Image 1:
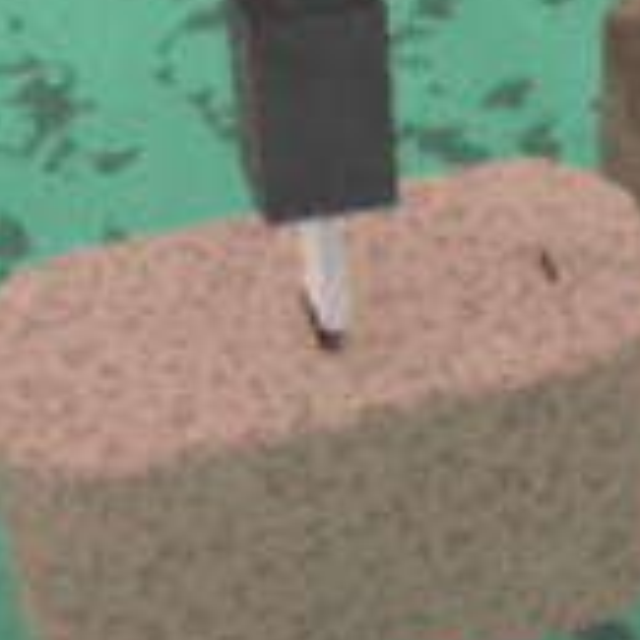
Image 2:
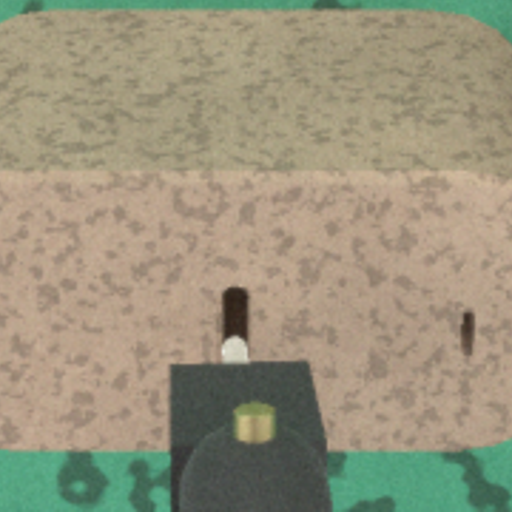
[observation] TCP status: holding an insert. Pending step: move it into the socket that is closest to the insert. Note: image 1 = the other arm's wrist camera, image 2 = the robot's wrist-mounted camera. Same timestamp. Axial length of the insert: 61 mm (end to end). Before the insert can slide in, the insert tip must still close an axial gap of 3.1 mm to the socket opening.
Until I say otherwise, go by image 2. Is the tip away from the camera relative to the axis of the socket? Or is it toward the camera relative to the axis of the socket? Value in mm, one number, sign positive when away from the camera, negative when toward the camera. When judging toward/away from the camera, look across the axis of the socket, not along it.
+3

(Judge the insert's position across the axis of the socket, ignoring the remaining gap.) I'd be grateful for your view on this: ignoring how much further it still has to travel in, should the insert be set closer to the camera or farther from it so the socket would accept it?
closer

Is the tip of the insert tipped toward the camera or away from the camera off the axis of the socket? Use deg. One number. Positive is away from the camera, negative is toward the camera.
+15

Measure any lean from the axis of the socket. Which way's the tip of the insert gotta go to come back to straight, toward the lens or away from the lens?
Toward

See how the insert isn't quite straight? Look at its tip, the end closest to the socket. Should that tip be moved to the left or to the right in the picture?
Right

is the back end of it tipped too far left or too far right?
right

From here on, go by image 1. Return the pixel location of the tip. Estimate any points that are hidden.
[327, 307]

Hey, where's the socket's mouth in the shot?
[321, 314]

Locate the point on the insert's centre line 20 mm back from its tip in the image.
[308, 62]

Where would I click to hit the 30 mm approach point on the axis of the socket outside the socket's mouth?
[290, 2]

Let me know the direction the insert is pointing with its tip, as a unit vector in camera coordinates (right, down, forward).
[0.06, 0.86, 0.51]

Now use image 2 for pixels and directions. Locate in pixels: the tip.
[234, 385]

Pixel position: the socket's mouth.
[235, 334]

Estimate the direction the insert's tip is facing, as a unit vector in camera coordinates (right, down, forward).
[-0.06, -0.04, 1.00]

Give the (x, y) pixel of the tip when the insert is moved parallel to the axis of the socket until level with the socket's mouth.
[235, 362]

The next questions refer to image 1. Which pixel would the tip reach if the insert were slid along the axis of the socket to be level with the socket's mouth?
[329, 336]

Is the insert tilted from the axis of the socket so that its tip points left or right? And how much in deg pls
Left, 1 degree

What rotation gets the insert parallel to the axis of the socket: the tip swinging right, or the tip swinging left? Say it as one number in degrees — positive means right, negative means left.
+1
